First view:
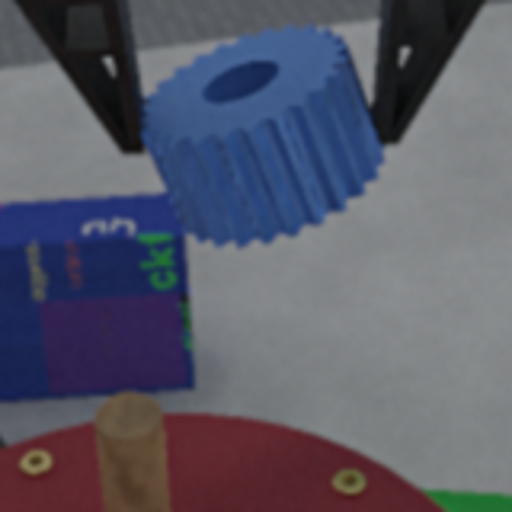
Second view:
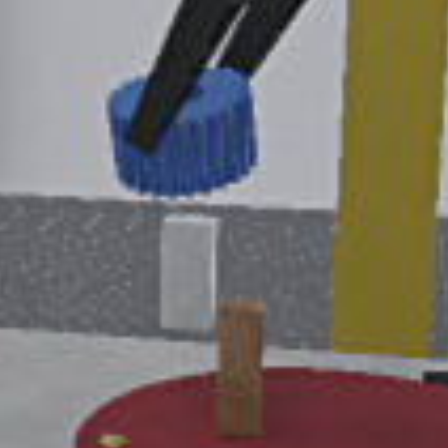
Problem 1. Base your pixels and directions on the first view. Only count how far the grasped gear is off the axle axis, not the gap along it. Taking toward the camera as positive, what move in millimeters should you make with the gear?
19 mm
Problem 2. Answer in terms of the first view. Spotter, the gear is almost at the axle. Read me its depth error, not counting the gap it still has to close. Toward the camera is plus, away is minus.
-19 mm
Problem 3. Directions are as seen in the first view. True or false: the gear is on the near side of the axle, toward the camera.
False
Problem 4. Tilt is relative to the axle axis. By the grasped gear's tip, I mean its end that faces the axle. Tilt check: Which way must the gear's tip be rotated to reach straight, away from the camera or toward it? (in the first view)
The tip must be rotated 2.3° away from the camera.
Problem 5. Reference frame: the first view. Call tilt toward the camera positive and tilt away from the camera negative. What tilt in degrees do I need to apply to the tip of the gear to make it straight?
-2.3°
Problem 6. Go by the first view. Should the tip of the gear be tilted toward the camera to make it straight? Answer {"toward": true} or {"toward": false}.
{"toward": false}
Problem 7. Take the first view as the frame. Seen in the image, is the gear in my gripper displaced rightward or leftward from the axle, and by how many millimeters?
Rightward, 22 mm
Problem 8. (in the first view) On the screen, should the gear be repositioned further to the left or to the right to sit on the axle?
It should be repositioned further to the left.
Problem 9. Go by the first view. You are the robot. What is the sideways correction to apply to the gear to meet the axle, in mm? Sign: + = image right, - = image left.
-22 mm
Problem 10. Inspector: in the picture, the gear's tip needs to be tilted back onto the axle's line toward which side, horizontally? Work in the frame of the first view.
Left
